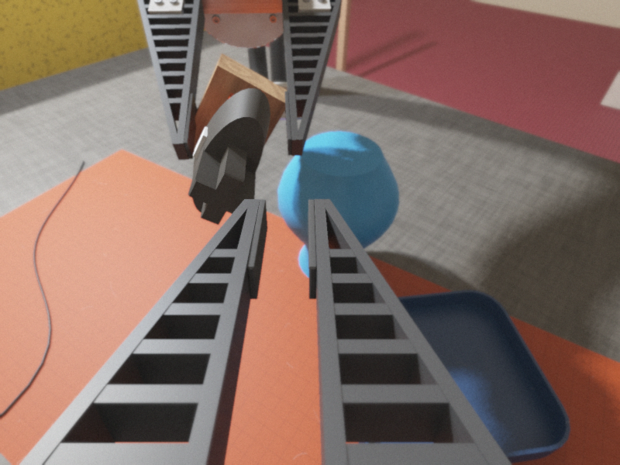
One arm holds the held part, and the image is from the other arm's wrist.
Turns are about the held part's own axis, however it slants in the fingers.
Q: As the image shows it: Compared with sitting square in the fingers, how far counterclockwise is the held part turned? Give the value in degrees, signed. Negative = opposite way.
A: -31
